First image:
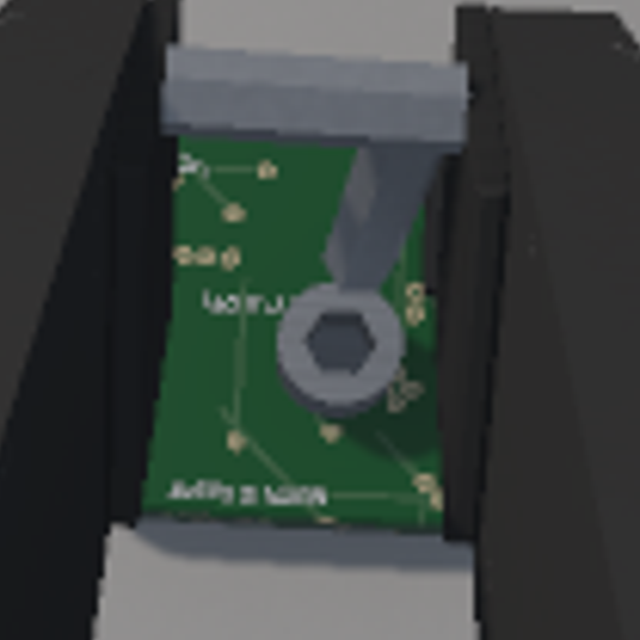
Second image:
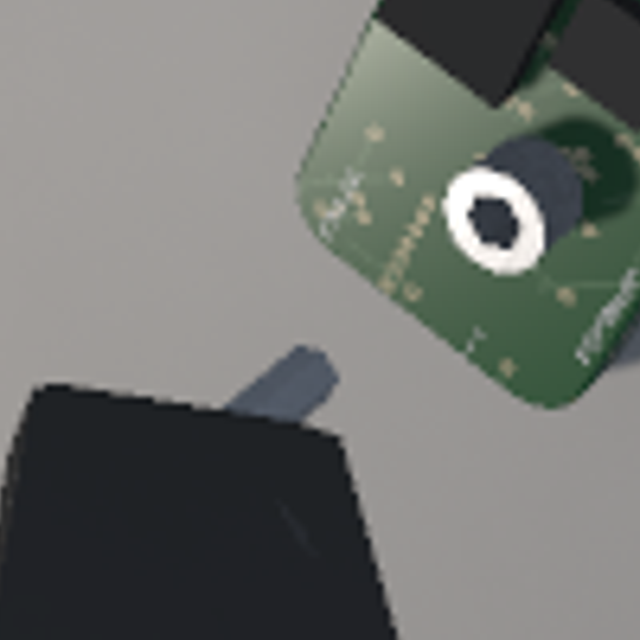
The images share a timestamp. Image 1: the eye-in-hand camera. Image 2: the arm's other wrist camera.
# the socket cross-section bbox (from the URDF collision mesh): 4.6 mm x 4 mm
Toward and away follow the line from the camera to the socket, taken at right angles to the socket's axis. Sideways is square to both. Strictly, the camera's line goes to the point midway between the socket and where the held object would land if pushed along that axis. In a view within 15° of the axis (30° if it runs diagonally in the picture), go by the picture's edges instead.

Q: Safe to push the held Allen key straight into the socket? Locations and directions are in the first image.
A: Yes. It's lined up and straight, so guide it straight in.
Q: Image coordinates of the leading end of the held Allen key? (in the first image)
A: (359, 262)
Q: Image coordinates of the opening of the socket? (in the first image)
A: (340, 342)
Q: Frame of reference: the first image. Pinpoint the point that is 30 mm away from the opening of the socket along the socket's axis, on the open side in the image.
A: (367, 231)
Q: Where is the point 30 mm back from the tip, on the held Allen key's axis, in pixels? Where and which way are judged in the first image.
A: (416, 109)
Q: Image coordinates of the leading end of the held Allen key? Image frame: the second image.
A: (315, 370)
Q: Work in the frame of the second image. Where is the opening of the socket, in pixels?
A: (494, 221)
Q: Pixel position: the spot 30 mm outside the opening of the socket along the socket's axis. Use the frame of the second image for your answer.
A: (242, 438)
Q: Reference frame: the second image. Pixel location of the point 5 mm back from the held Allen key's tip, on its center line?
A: (270, 407)
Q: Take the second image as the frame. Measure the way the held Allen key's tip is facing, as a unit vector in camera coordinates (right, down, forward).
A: [0.60, -0.48, 0.64]
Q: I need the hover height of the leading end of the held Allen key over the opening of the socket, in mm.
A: 22 mm
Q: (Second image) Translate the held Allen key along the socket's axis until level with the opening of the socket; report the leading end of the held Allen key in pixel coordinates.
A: (491, 219)
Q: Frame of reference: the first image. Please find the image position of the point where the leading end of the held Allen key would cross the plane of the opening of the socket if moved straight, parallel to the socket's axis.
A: (340, 337)
